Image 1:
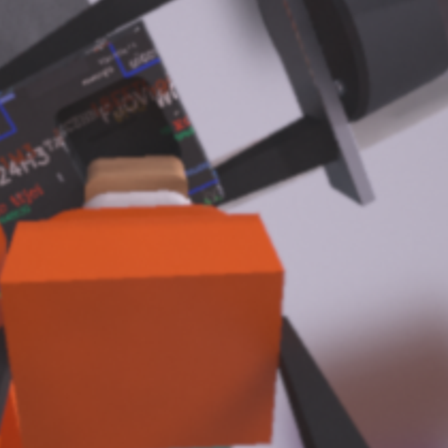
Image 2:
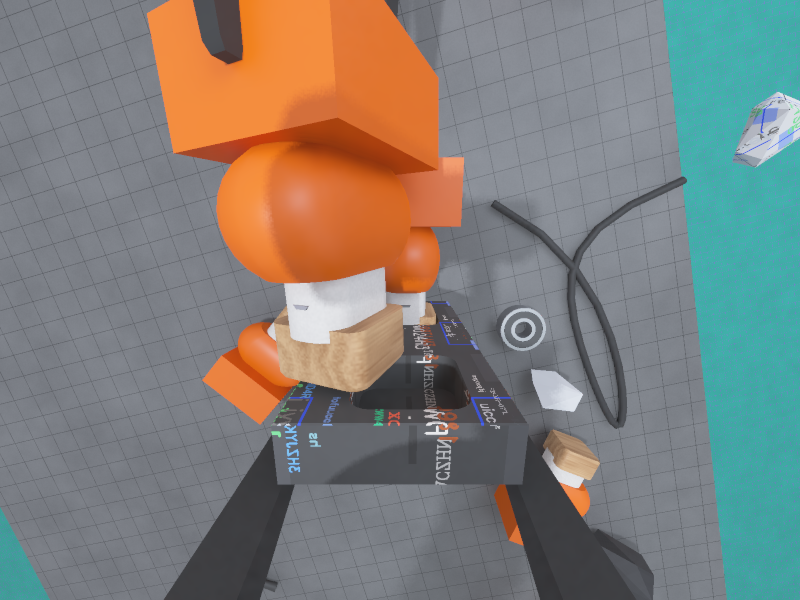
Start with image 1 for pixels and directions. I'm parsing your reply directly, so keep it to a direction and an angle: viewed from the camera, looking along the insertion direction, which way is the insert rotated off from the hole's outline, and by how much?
clockwise 24°
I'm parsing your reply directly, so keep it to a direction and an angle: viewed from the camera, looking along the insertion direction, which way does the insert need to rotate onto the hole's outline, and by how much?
counterclockwise 24°
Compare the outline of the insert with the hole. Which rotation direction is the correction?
Counterclockwise
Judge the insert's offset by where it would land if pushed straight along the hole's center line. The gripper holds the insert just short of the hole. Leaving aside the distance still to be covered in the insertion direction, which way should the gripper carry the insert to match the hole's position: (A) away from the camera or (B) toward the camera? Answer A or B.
B
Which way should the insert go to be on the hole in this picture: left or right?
left
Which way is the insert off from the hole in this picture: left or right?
right
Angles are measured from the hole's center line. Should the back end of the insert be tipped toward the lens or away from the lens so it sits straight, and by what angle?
Toward the lens, 2°
